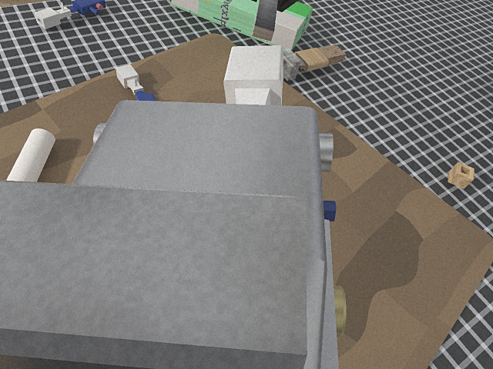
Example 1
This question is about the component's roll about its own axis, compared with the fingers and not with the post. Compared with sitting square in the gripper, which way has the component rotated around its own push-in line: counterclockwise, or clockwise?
It has rotated counterclockwise, by 2.7 degrees.
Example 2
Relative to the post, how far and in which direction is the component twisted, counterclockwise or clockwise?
It's twisted 17.9° counterclockwise.
